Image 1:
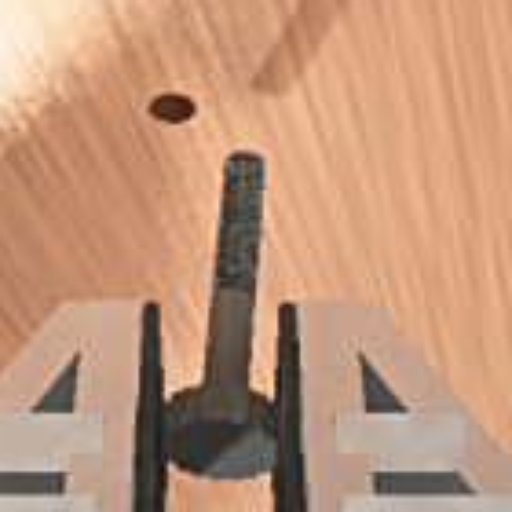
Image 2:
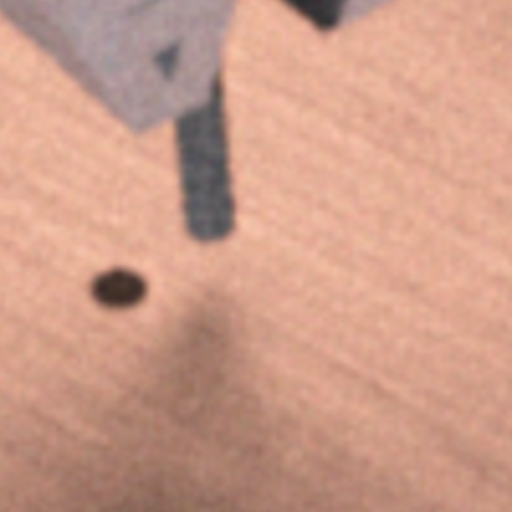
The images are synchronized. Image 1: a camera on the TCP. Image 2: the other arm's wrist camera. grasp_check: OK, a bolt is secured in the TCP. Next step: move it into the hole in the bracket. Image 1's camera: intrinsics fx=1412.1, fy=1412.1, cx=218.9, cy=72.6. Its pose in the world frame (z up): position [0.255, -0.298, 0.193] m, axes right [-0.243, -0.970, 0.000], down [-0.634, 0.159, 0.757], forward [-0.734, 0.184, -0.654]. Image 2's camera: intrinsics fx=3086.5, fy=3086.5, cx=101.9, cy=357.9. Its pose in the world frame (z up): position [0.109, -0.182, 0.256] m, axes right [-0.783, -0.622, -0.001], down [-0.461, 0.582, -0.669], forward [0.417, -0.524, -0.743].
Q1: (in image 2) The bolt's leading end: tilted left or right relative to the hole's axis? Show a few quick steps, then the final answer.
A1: Leading end at (210, 226)
10 mm back along its center line: (197, 96)
If it were straight, that would be at (215, 94)
The difference has a component of 17.9 px left
At about 18.78 px/mm, that's 17.9 / 18.78 = 1.0 mm
Its tail end leans asin(1.0 / 10) = 6° that way, so its leading end points right
Final answer: Right

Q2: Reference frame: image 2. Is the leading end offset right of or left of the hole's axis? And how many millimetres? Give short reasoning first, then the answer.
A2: Leading end at (210, 226), hole at (119, 288)
Gap along the axis ≈ 3.3 mm
Pushed straight in, it lands at (209, 267)
Its miss has a component of 89.6 px right
Scale that way ≈ 17.76 px/mm
Offset = 89.6 / 17.76 = 5.0 mm
Final answer: 5.0 mm right

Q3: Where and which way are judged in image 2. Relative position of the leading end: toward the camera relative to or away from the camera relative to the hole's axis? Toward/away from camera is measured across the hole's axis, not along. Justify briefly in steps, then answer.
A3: Image 2: leading end at (210, 226), hole at (119, 288)
Image 1: leading end at (245, 162), hole at (172, 108)
Let g be the gap along the axis, d the offset away from image 2's camera, and s the offset to the right in image 2
s ≈ 5.0 mm
In image 2 it looks 3.5 mm out along the axis: 0.69 g + 0.73 d - 0.02 s = 3.5
In image 1 it looks 3.6 mm out along the axis: 0.77 g - 0.51 d + 0.38 s = 3.6
Solving: g = 3.4 mm, d = 1.7 mm
Final answer: Away

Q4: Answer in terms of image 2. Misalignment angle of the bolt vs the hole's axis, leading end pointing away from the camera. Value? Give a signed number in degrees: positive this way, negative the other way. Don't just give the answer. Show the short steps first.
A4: If it were straight, the bolt would be seen about 44° from end-on
It's seen about 44° from end-on
Its tail end leans 44 - 44 = 0°
Final answer: 0
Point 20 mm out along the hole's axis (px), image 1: (165, 364)
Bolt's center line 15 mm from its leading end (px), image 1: (228, 348)
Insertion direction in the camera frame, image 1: [0.00, -0.76, 0.65]
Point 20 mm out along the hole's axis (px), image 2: (120, 21)
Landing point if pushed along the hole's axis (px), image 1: (244, 124)
